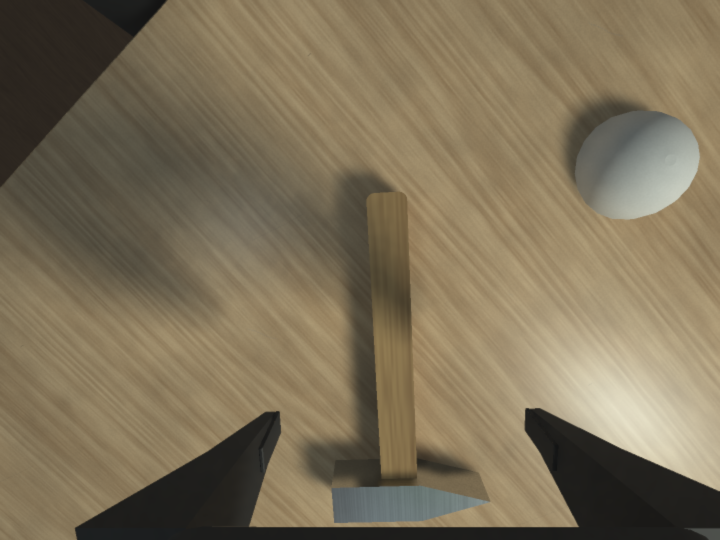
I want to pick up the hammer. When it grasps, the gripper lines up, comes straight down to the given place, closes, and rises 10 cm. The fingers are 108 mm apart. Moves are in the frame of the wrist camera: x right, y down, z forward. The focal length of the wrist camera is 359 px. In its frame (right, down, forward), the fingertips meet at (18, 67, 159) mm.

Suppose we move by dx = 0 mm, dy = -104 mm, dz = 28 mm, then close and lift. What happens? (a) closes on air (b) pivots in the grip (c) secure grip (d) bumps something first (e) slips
b
